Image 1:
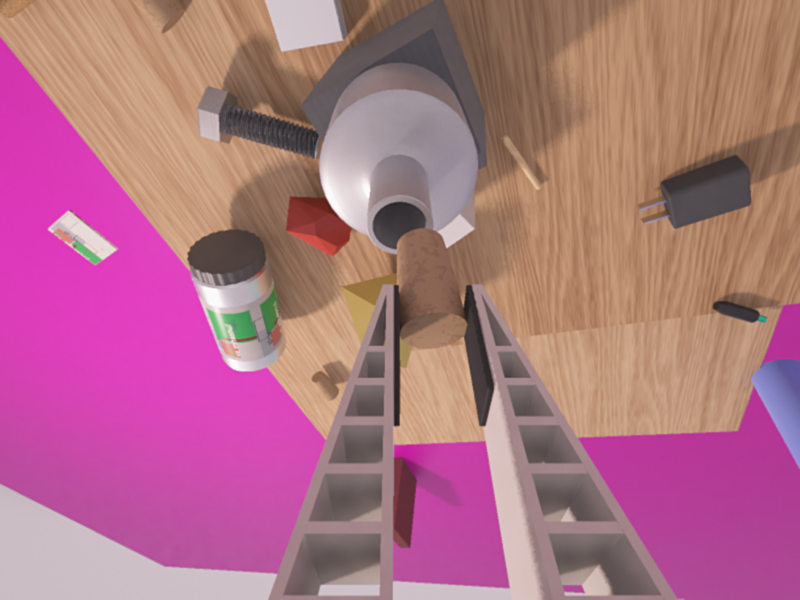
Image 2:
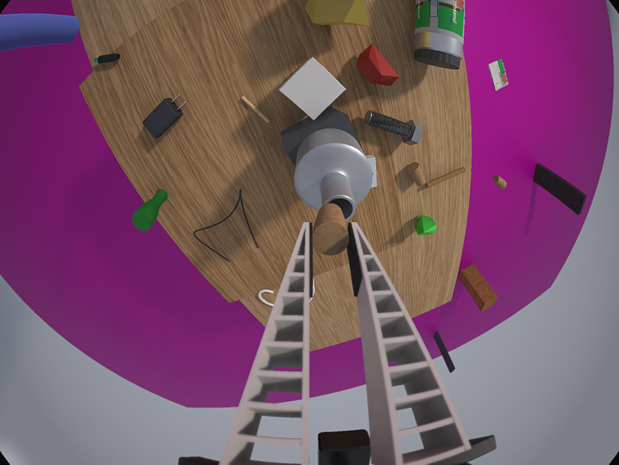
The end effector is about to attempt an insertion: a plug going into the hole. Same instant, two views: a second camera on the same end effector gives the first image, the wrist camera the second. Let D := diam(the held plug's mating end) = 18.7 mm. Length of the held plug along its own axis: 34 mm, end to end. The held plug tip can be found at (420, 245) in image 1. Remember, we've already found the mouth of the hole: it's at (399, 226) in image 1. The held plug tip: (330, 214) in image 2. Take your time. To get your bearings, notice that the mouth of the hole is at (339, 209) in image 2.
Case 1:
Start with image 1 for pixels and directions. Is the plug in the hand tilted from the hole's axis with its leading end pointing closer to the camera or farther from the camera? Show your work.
Leading end at (420, 245)
30 mm back along its center line: (432, 319)
If it were straight, that would be at (425, 303)
The difference has a component of 19.1 px farther from the camera
At about 2.57 px/mm, that's 19.1 / 2.57 = 7.4 mm
Its rear end leans asin(7.4 / 30) = 14° that way, so its leading end points closer to the camera
Answer: Closer
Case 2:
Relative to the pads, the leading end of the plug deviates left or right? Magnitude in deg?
Left, 5°
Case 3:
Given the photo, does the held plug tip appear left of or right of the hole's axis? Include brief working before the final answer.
Leading end at (420, 245), hole at (399, 226)
Gap along the axis ≈ 8.9 mm
Pushed straight in, it lands at (419, 231)
Its miss has a component of 19.3 px right
Scale that way ≈ 2.85 px/mm
Offset = 19.3 / 2.85 = 6.8 mm
Answer: Right
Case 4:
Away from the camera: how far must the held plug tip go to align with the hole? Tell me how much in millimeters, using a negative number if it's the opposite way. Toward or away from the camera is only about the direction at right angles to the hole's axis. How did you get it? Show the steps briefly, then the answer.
Image 1: leading end at (420, 245), hole at (399, 226)
Image 2: leading end at (330, 214), hole at (339, 209)
Let g be the gap along the axis, d the offset away from image 1's camera, and s the offset to the right in image 1
s ≈ 6.8 mm
In image 1 it looks 6.5 mm out along the axis: 0.5 g + 0.86 d - 0.04 s = 6.5
In image 2 it looks 2.2 mm out along the axis: 0.58 g - 0.81 d - 0.12 s = 2.2
Solving: g = 8.9 mm, d = 2.7 mm
Answer: -2.7
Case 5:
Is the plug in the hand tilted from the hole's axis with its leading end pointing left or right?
Left
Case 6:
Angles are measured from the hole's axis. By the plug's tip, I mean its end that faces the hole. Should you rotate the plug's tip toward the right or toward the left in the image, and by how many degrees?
Toward the right, 4°
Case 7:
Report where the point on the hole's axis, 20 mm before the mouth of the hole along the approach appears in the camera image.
(400, 259)
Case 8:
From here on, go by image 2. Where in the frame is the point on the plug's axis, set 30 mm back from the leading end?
(330, 235)
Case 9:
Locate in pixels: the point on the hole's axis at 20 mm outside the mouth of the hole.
(342, 228)
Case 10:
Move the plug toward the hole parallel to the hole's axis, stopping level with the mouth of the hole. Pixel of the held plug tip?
(329, 207)
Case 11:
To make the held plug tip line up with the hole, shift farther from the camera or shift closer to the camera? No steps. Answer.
Farther
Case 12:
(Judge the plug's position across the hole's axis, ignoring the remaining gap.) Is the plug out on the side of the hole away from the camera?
No
